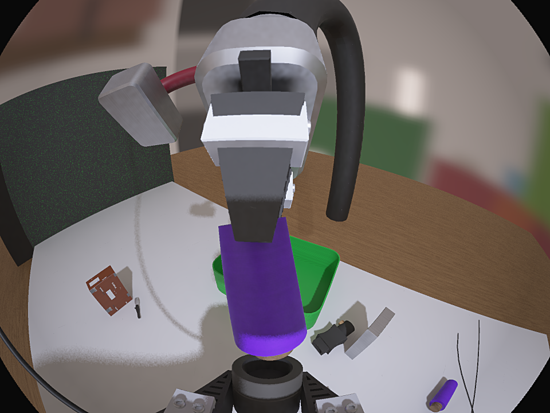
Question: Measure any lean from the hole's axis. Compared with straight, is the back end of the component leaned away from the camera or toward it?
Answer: Toward the camera
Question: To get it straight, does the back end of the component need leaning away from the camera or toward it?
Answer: Away from the camera
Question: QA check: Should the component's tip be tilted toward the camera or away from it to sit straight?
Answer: The tip should be tilted 14.3° toward the camera.
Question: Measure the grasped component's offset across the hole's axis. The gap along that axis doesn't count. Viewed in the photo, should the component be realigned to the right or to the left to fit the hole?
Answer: Left
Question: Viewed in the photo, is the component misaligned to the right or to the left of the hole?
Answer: Right
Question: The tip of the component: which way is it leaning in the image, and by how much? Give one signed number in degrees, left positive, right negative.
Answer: -9.5°
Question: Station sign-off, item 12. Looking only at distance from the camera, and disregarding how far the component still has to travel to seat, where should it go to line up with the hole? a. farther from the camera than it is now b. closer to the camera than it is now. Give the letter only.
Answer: b
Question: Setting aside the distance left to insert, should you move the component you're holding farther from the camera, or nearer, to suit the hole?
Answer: Nearer
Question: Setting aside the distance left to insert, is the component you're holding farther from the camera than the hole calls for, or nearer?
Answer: Farther
